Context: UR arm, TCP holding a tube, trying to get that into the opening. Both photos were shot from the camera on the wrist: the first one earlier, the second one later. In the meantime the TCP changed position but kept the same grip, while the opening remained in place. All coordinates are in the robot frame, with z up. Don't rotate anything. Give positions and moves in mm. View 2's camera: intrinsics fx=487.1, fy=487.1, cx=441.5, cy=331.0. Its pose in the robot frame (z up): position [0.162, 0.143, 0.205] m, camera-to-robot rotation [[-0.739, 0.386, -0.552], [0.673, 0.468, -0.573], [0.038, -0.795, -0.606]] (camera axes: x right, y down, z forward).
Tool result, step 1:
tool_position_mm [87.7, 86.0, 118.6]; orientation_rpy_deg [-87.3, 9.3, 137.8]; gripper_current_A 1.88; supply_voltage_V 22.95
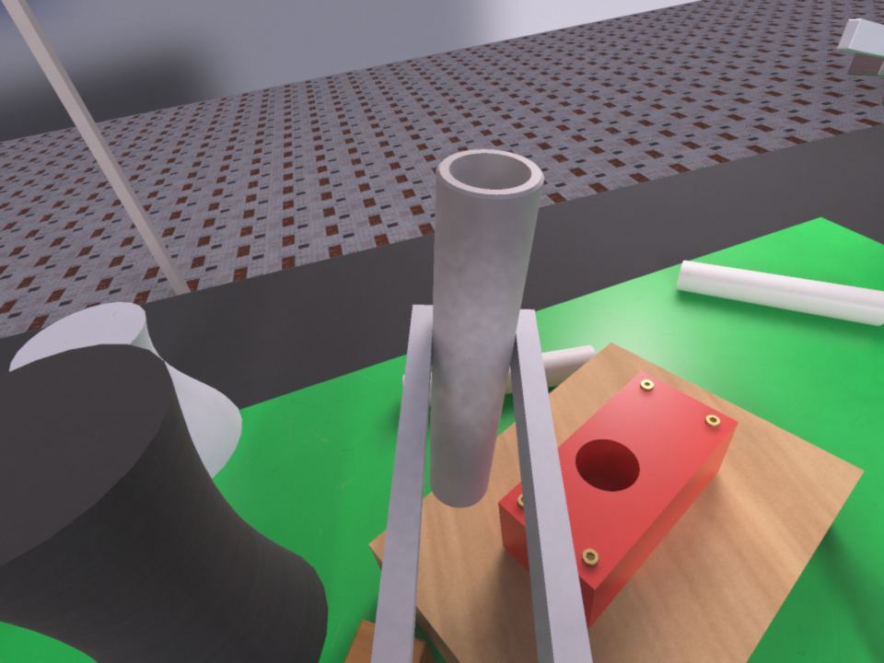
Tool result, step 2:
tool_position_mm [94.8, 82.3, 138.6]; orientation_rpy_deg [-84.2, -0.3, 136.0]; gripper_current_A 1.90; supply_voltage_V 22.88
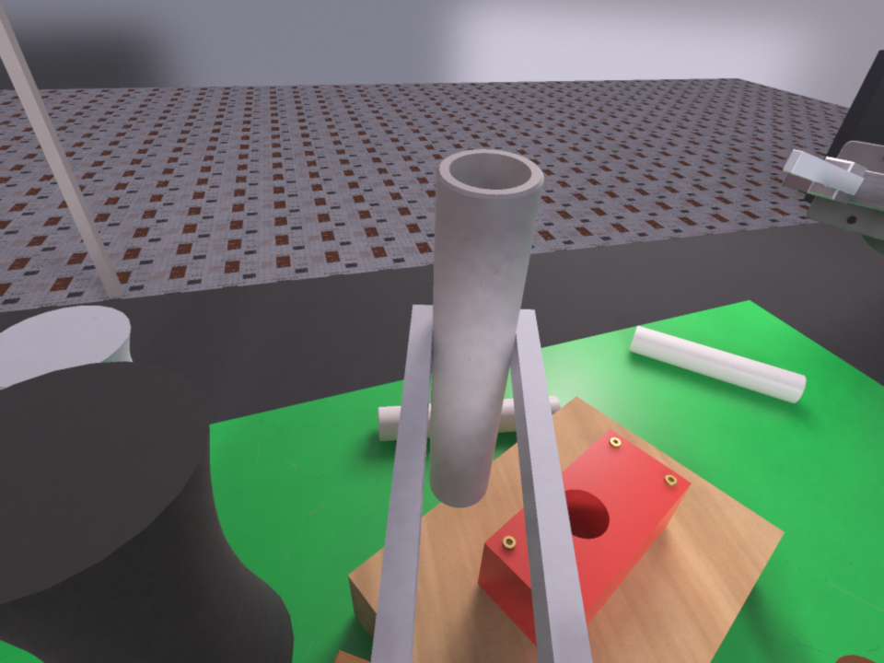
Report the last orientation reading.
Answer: [-84.2, -0.3, 136.0]

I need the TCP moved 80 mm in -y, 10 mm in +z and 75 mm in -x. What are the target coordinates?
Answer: [19.8, 2.3, 148.6]

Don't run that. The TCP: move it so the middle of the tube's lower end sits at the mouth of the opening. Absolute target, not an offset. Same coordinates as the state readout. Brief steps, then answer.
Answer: Now at [94.8, 82.3, 138.6]
Move by [-34.9, 25.5, -23.1]
x: 94.8 - 34.9 = 59.9
y: 82.3 + 25.5 = 107.8
z: 138.6 - 23.1 = 115.5
Answer: [59.9, 107.8, 115.5]

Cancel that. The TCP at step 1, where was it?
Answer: [87.7, 86.0, 118.6]
